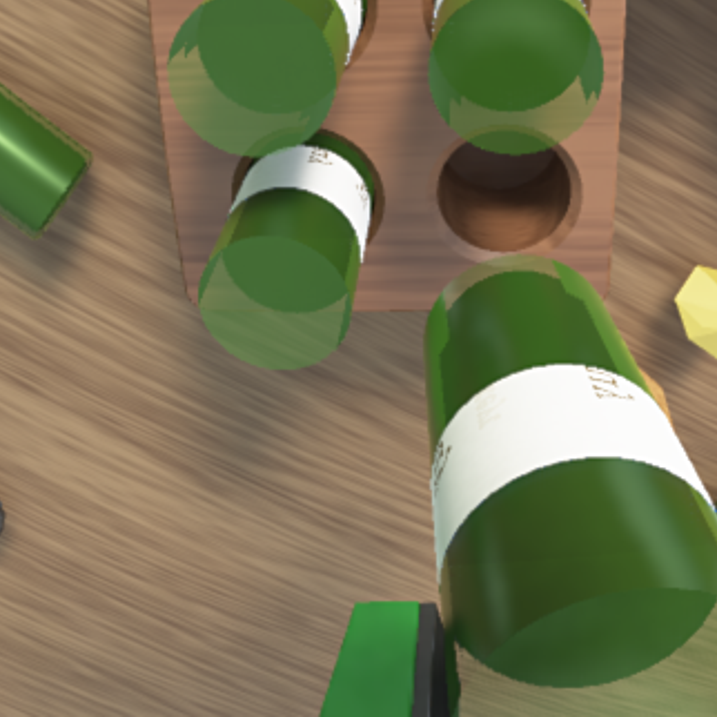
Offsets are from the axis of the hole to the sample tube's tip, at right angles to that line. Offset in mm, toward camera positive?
9 mm
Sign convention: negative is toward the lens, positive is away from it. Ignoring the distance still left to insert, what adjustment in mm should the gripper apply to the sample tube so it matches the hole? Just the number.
9
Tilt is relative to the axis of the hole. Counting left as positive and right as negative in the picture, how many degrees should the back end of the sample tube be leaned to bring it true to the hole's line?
4°
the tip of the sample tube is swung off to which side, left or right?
left
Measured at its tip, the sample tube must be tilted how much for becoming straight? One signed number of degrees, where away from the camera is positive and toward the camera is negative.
-10°
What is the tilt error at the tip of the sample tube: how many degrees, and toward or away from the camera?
10° away from the camera
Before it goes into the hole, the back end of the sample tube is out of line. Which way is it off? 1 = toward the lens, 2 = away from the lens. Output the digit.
1
